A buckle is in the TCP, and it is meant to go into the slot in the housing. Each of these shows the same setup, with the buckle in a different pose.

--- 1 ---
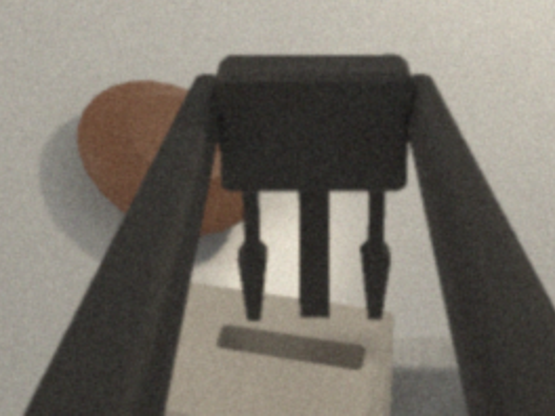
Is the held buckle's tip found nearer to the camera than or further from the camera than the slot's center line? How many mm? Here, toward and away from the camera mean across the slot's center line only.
nearer, 1 mm
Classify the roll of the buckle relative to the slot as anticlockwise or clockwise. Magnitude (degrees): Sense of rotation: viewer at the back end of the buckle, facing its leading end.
anticlockwise, 11 deg
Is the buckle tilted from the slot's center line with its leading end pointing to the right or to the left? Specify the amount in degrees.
0 deg

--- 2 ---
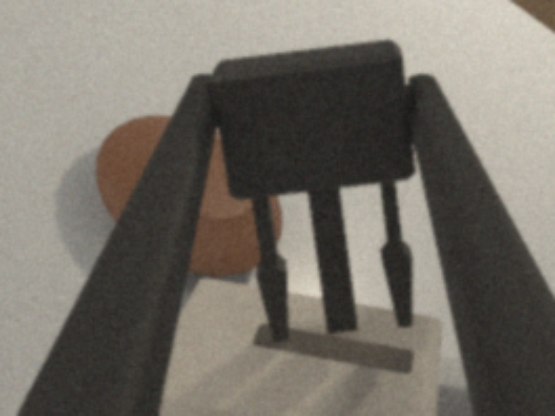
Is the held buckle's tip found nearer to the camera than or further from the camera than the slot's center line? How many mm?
further, 2 mm
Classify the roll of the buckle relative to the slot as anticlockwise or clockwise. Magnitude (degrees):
anticlockwise, 13 deg
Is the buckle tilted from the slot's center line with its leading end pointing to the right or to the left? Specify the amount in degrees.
right, 9 deg

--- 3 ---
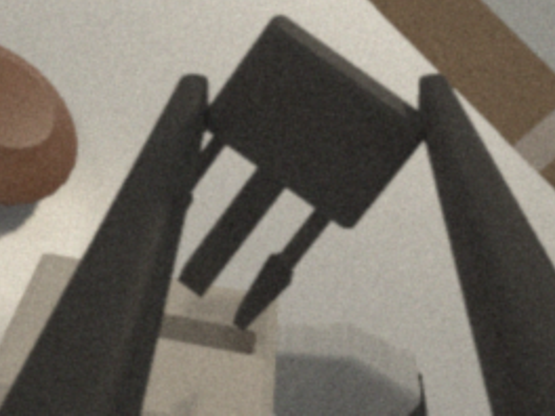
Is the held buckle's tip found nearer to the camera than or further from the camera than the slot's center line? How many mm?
0 mm
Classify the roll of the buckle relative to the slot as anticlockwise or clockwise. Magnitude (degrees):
clockwise, 10 deg
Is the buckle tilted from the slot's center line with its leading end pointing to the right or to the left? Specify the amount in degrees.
left, 21 deg

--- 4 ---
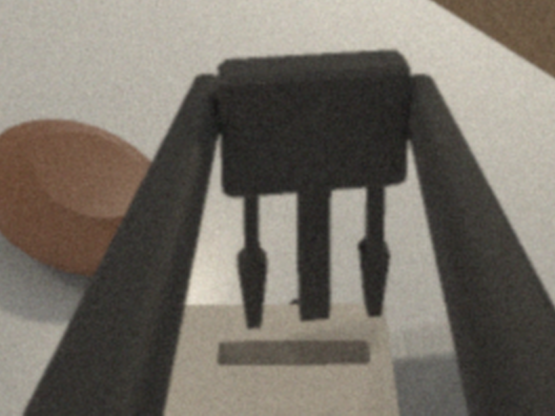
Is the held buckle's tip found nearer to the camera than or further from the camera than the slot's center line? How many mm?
0 mm
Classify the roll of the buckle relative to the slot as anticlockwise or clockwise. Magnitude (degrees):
anticlockwise, 7 deg
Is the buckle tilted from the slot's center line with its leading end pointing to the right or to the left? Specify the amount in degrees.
left, 1 deg

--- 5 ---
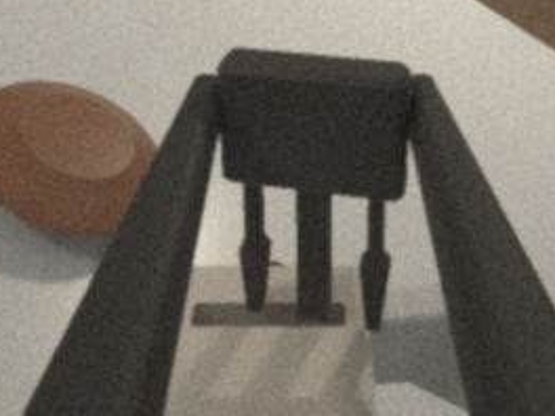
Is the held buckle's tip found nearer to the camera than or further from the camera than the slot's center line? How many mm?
0 mm
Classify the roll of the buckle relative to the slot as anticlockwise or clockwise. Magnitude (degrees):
clockwise, 12 deg
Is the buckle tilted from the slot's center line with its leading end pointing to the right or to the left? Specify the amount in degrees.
0 deg

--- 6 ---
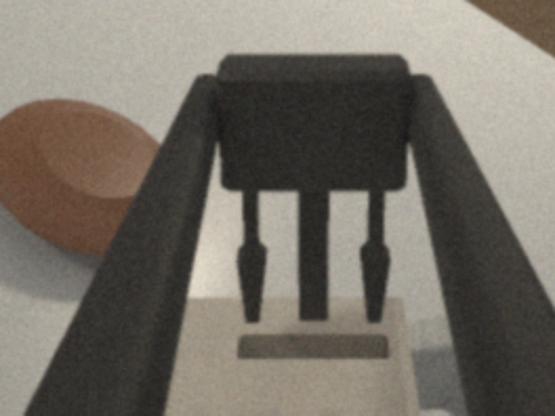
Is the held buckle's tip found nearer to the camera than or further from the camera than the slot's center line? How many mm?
0 mm
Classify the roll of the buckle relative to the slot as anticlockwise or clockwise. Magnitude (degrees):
0 deg
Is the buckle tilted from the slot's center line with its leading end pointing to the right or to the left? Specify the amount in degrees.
0 deg

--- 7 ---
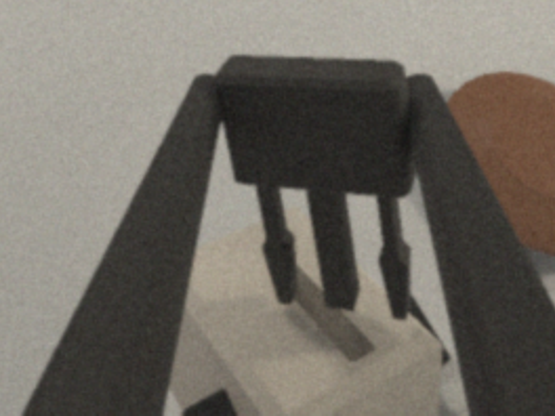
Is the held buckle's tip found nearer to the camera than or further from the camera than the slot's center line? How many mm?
nearer, 2 mm
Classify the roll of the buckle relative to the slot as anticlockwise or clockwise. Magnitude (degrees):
anticlockwise, 39 deg
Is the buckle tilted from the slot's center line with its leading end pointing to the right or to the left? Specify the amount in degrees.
right, 8 deg

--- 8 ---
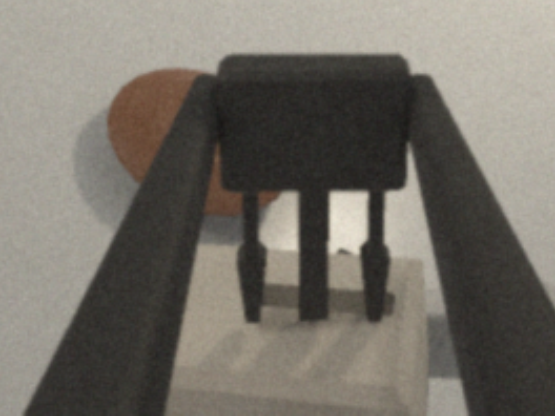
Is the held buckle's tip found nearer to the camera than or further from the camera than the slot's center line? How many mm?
nearer, 4 mm
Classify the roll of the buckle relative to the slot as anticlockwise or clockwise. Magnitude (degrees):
anticlockwise, 12 deg
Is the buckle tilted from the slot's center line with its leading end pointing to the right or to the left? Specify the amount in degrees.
left, 5 deg
